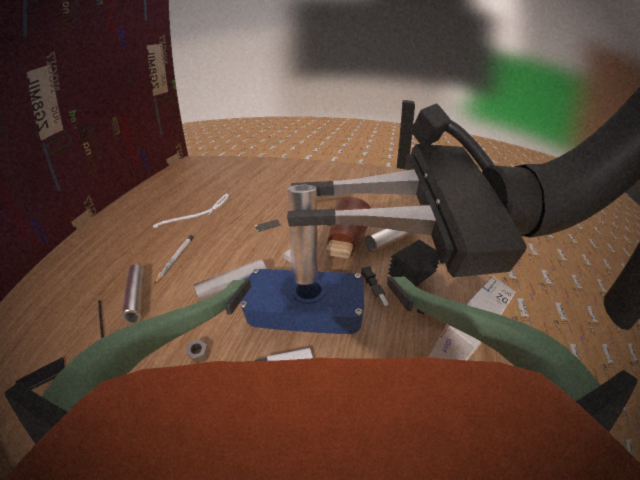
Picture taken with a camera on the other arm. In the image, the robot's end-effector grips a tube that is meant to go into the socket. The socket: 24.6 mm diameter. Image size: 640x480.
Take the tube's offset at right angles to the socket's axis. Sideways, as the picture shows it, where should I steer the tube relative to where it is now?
Further right
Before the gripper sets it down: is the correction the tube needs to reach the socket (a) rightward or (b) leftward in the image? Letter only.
a
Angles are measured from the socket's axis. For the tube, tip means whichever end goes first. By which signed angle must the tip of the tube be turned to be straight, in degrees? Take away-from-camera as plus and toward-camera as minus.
+11°
